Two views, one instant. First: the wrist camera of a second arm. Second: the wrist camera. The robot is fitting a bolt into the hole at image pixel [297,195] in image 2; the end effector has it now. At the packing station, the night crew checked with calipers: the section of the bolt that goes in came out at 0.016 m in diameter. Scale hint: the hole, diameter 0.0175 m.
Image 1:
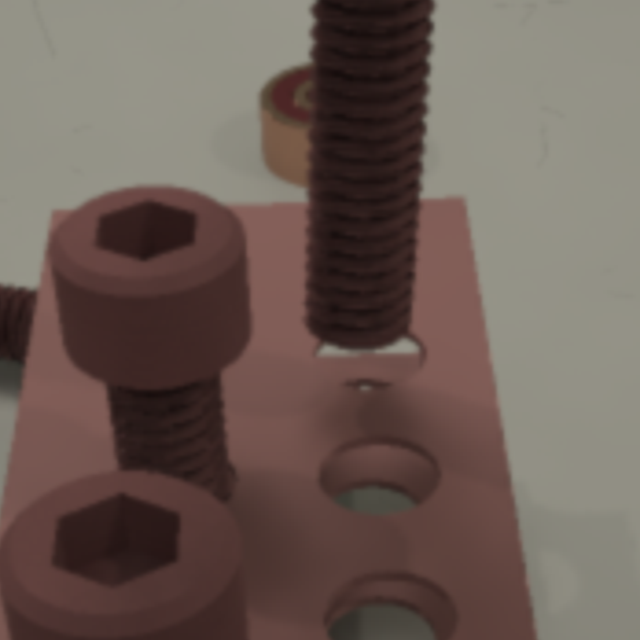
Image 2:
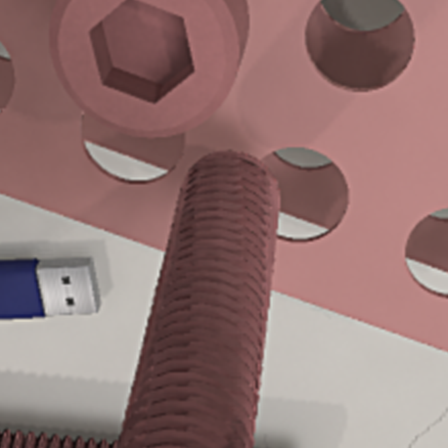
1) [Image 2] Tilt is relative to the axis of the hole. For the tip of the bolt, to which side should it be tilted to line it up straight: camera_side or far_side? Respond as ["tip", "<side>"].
["tip", "far_side"]
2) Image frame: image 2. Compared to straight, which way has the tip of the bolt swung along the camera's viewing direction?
Toward the camera
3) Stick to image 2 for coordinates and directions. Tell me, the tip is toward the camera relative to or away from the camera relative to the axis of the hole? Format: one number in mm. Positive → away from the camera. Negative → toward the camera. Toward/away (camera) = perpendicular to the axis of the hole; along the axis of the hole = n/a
-4
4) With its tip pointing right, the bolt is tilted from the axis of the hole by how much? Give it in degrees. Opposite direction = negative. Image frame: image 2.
-2
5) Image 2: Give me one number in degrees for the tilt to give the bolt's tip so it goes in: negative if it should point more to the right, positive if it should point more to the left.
-2°
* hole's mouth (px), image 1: (369, 354)
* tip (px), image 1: (357, 324)
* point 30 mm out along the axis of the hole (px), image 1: (368, 181)
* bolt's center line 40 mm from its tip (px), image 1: (370, 56)
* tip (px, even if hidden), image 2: (231, 193)
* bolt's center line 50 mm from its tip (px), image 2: (199, 374)
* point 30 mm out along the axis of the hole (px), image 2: (284, 275)
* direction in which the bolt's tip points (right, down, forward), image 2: [0.00, -0.54, 0.84]
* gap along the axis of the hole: 13 mm
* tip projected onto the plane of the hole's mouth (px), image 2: (239, 162)
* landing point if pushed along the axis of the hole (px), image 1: (358, 397)
